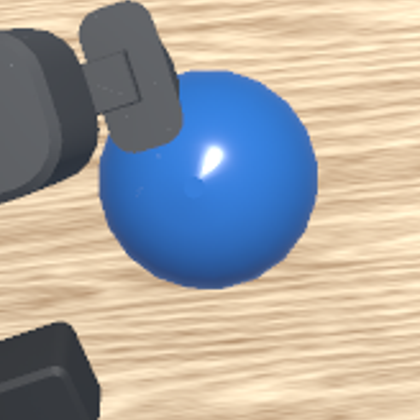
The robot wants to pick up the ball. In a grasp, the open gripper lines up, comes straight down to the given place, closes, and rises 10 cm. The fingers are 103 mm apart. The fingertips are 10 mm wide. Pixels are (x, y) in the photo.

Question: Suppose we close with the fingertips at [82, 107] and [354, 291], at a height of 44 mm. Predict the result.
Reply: It's held firmly, and lifts cleanly.
